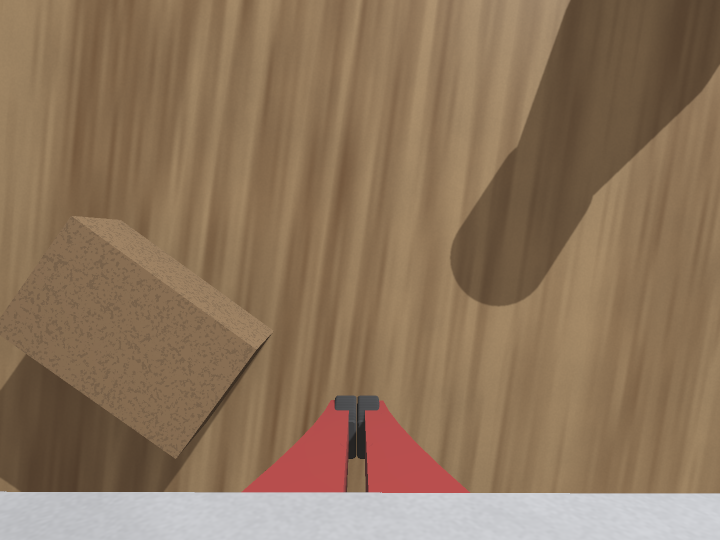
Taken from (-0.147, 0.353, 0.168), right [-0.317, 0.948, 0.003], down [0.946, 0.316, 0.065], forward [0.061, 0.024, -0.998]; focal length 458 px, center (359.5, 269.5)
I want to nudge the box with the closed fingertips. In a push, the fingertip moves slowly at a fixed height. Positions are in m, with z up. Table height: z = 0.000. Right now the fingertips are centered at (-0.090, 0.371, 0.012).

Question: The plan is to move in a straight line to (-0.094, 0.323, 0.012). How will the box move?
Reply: It slides along with almost no turn.

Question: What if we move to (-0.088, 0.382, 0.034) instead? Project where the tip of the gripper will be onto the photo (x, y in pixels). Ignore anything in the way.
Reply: (386, 457)

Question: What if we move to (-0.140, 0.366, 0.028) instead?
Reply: (391, 275)

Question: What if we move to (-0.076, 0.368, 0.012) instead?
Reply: (334, 445)
